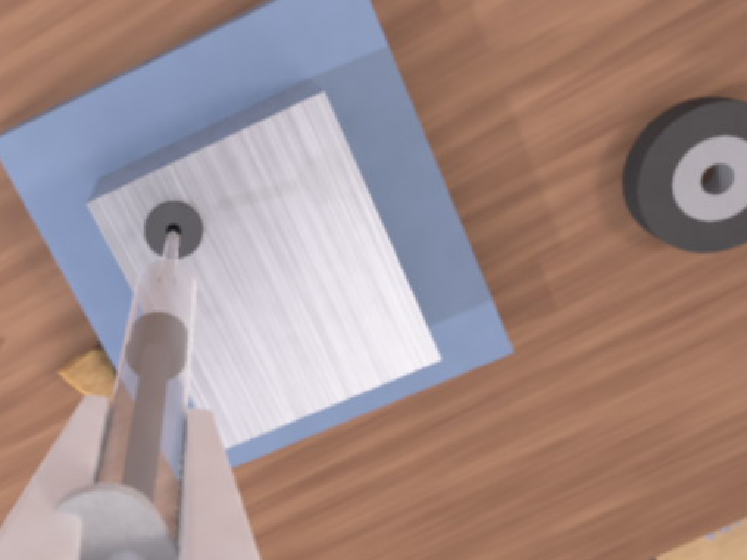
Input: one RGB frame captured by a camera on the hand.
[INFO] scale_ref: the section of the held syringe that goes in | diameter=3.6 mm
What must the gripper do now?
Swing the held syringe's back end 7° closer to the camera, pivoting on its tip. Move the held syringe 1.7 mm farther from the camera. Then slide it straight in.
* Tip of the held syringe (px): (173, 237)
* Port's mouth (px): (173, 231)
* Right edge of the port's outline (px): (181, 231)
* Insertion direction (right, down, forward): [0.02, -0.28, 0.96]
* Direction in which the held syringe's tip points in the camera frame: [0.06, -0.40, 0.91]
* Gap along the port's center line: 10.2 mm
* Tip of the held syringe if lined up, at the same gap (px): (172, 243)
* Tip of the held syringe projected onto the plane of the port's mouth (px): (174, 224)
